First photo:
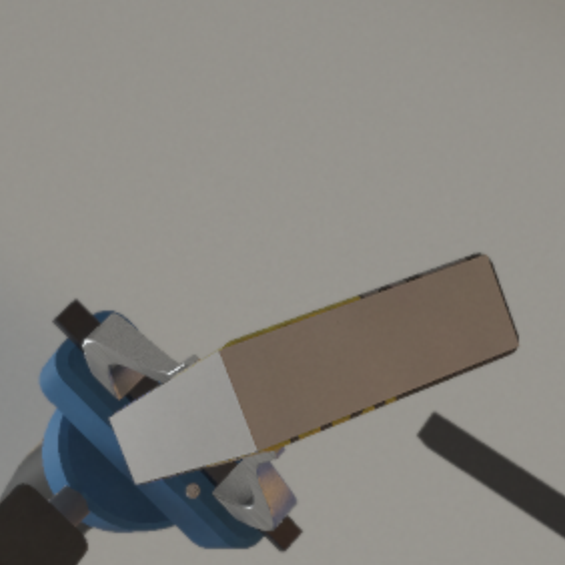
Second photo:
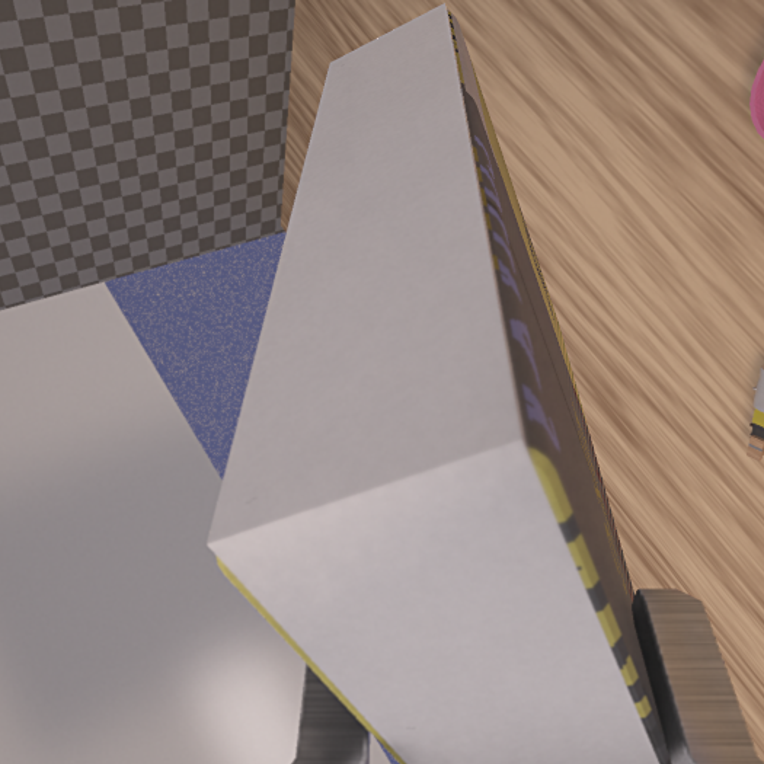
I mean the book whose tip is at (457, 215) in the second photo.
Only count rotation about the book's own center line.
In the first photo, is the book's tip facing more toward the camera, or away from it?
toward
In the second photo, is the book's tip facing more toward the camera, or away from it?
away
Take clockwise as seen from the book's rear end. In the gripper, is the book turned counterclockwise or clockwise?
counterclockwise
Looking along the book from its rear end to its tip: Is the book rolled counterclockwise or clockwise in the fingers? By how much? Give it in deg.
counterclockwise, 24 degrees
